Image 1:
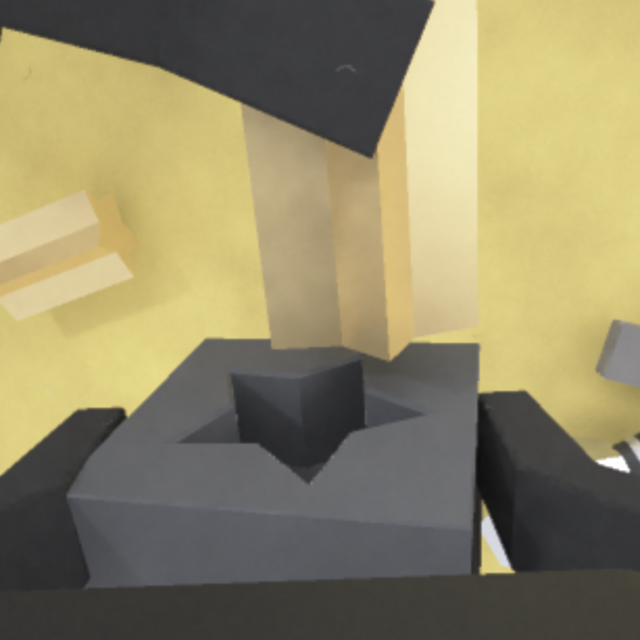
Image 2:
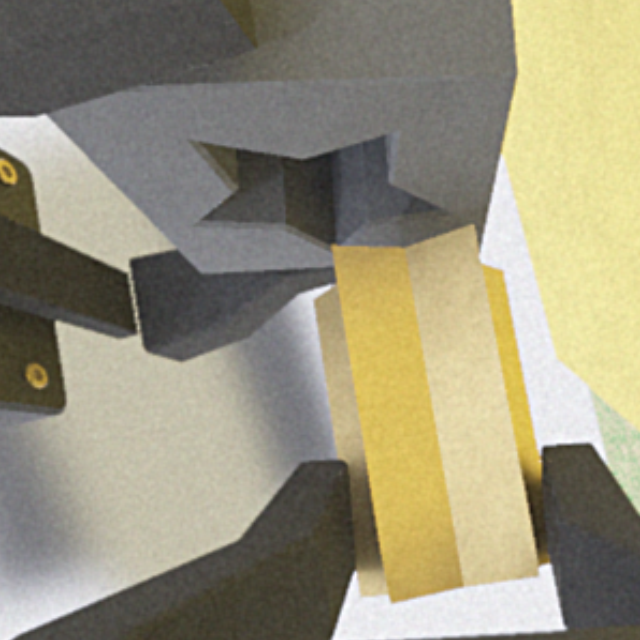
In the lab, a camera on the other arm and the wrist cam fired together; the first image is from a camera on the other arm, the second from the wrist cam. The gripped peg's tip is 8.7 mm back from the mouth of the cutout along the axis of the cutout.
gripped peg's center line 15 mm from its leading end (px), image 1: [365, 242]
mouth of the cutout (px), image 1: [300, 405]
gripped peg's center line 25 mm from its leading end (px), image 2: [432, 412]
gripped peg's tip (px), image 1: [370, 328]
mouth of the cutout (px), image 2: [318, 201]
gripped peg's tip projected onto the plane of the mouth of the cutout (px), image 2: [404, 224]

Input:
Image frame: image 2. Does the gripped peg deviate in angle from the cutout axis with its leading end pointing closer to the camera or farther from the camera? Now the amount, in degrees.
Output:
2° farther

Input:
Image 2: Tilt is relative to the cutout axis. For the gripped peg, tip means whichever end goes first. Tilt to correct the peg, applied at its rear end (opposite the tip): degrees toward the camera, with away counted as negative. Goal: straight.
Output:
-2°
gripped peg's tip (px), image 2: [407, 272]
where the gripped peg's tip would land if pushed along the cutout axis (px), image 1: [373, 372]

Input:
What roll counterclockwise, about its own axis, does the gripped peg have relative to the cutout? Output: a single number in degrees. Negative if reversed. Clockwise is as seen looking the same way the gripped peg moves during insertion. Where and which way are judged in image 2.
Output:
1
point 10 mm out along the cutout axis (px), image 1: [294, 351]

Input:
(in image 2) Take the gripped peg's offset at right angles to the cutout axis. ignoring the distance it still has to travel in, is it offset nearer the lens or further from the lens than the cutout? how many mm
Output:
further from the lens, 9.2 mm

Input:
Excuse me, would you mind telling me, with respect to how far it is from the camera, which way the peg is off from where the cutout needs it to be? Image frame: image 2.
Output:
Too far from the camera

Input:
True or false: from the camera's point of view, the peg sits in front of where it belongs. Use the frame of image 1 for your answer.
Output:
False

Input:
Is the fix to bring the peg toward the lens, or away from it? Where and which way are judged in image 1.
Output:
Toward the lens, 10.3 mm.
